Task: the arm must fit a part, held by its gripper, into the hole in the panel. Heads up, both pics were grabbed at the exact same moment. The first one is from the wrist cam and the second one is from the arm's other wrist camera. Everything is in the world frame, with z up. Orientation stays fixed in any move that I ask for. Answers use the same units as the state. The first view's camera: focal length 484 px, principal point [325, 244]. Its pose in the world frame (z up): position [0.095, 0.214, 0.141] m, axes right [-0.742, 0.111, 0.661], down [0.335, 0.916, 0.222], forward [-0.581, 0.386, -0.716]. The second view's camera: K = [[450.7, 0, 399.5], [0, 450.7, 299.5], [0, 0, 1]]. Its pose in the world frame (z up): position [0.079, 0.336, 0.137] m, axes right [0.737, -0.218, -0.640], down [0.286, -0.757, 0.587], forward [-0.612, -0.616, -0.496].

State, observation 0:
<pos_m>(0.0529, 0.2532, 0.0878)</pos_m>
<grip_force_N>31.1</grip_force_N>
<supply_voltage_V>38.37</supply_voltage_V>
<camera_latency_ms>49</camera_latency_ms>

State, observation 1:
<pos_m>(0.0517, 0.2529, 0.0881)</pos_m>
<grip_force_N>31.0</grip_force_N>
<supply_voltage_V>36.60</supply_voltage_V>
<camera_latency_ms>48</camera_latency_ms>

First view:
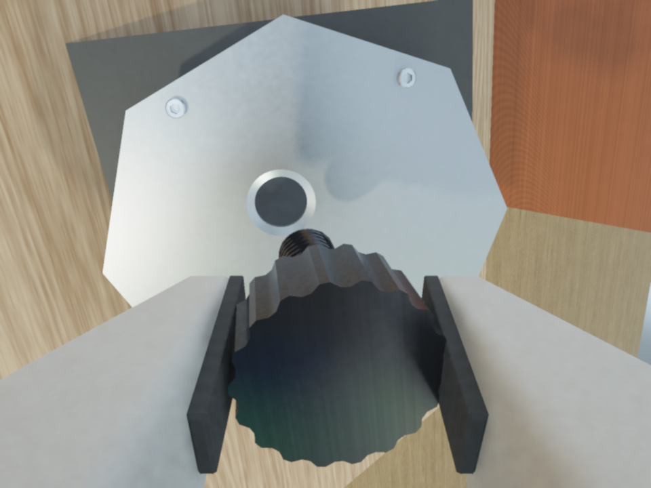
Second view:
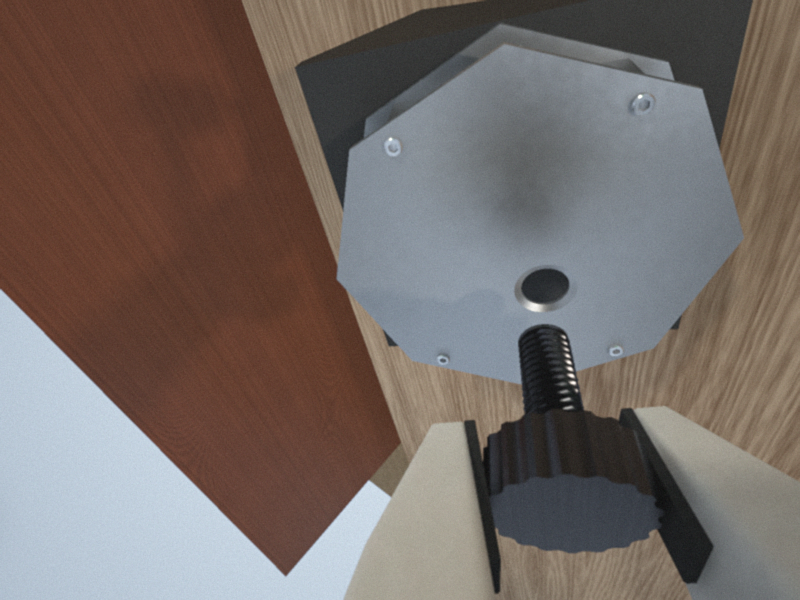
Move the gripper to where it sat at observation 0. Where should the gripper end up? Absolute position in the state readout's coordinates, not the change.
(0.0529, 0.2532, 0.0878)
